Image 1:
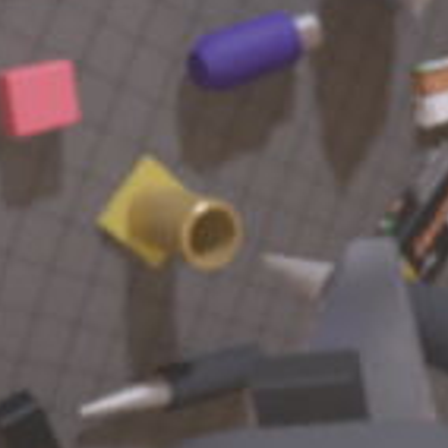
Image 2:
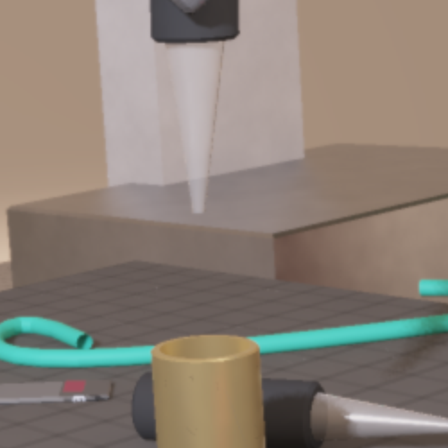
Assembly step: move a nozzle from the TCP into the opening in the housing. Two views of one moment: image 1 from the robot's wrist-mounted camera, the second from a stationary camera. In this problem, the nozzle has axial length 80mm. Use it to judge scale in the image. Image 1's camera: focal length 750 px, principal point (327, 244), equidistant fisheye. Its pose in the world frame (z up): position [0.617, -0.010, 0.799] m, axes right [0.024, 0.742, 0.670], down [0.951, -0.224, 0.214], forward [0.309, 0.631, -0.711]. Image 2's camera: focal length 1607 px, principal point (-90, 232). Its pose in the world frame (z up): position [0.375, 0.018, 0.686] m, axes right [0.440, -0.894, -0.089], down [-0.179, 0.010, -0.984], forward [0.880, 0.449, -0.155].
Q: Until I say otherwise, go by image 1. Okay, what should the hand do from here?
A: Swing the nozzle's rear end 2 deg away from the camera, pivoting on its tip. Then slide it straight in.
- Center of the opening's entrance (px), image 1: (212, 235)
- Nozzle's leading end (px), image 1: (265, 259)
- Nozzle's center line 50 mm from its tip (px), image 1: (386, 307)
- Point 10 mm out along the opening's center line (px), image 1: (230, 242)
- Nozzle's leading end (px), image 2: (198, 212)
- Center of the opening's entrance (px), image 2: (204, 347)
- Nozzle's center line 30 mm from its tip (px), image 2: (195, 63)
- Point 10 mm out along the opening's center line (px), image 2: (201, 299)
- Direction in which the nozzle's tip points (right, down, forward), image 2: [0.05, 0.98, 0.18]
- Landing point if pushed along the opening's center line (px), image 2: (207, 346)
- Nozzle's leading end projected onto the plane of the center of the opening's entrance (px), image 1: (212, 239)
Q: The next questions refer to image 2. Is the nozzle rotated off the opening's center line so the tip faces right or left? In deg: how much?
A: Left, 2 deg
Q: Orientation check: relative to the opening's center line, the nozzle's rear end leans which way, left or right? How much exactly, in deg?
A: Right, 2 deg
